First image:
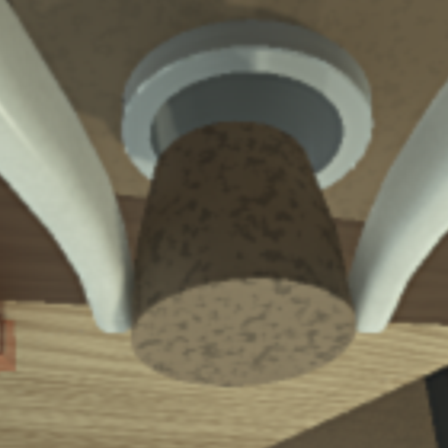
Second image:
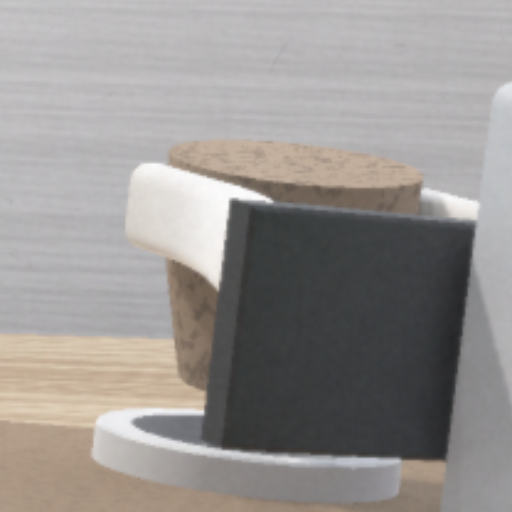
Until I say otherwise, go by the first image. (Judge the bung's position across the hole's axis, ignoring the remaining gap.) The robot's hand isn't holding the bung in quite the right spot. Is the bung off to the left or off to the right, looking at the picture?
It's off to the left.
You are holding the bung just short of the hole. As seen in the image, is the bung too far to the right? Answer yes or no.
No
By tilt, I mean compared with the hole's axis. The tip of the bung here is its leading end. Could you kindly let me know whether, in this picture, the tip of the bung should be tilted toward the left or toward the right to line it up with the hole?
The tip should be tilted toward the right.
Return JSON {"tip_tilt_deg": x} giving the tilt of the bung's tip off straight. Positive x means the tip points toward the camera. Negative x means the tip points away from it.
{"tip_tilt_deg": -5}
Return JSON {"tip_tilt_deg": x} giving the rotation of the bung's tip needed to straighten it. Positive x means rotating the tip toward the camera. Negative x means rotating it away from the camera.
{"tip_tilt_deg": 5}
